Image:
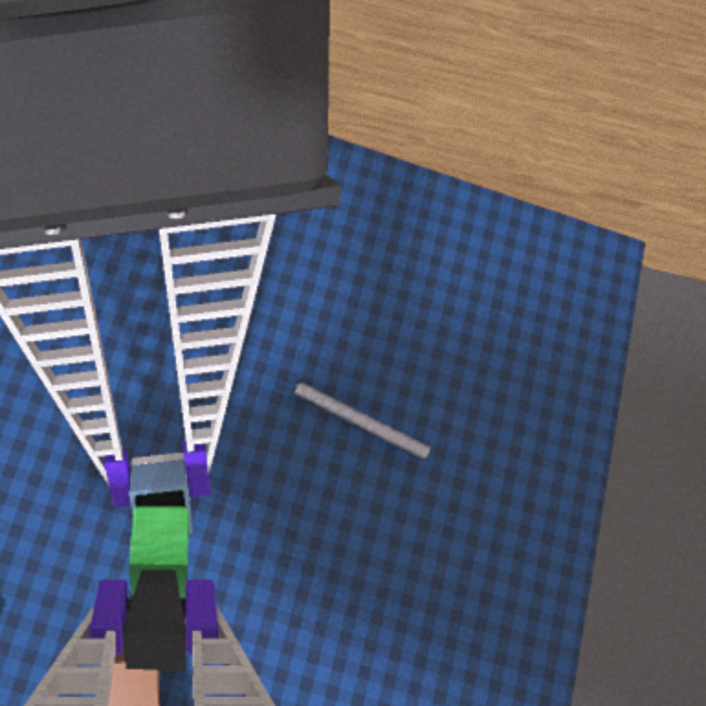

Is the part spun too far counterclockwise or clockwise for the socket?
Clockwise
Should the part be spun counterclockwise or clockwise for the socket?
Counterclockwise
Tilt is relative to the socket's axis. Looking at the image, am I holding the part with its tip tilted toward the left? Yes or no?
No
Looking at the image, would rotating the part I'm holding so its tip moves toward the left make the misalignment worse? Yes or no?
No
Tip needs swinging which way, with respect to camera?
Away from the camera.
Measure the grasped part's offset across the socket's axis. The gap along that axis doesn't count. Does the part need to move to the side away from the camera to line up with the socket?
Yes
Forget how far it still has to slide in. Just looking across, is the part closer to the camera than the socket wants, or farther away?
closer
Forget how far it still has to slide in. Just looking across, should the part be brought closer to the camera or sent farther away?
farther away
